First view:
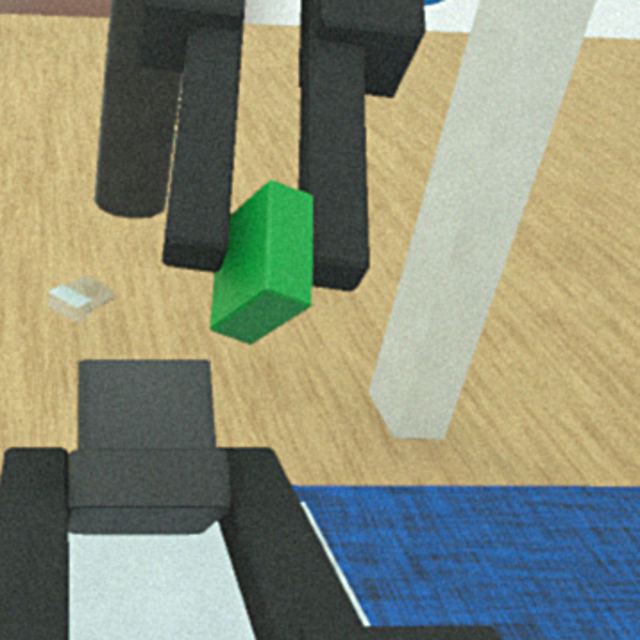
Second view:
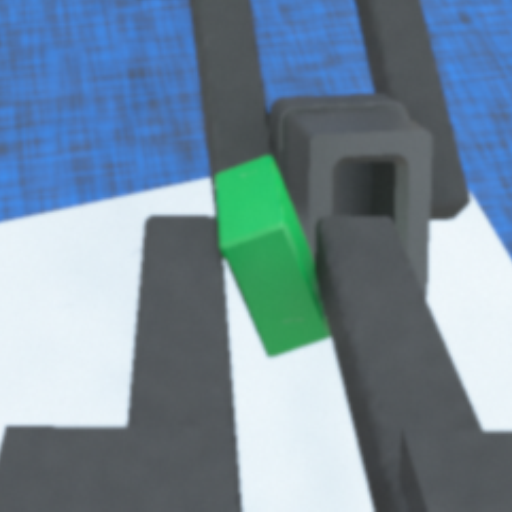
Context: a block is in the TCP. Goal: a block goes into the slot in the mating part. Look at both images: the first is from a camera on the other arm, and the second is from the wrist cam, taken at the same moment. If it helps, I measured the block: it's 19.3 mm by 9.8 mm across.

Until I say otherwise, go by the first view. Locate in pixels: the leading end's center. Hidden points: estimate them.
(258, 320)
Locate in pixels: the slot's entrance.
(138, 386)
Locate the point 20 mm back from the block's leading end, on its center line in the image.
(262, 229)
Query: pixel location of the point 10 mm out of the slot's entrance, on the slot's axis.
(136, 333)
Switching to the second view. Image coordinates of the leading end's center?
(263, 214)
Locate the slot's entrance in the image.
(370, 220)
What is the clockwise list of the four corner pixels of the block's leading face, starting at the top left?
(218, 175), (268, 157), (307, 253), (258, 270)
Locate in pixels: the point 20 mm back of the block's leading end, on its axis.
(273, 277)
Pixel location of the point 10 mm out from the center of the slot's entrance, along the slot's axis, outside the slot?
(390, 240)
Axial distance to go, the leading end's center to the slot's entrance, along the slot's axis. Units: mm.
10.6 mm
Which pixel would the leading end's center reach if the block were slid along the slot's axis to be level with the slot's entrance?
(249, 194)
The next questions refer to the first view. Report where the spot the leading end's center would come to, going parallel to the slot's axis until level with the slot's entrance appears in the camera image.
(263, 376)
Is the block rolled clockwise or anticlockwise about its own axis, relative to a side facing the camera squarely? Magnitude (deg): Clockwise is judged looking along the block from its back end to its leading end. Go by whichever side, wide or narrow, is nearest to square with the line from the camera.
Anticlockwise, 32°
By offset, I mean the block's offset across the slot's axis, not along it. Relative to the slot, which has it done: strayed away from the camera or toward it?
toward
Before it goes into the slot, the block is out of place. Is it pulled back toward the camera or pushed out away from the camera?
Pulled back
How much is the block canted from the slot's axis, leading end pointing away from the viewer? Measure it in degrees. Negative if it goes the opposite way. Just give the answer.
-8
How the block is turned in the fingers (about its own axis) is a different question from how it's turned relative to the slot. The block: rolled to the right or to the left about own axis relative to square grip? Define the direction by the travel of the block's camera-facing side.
Right
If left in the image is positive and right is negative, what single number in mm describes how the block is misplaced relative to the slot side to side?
-22.3 mm
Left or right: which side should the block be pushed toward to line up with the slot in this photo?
left
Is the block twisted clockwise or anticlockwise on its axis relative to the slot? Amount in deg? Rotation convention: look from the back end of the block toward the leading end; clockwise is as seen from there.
Anticlockwise, 22°
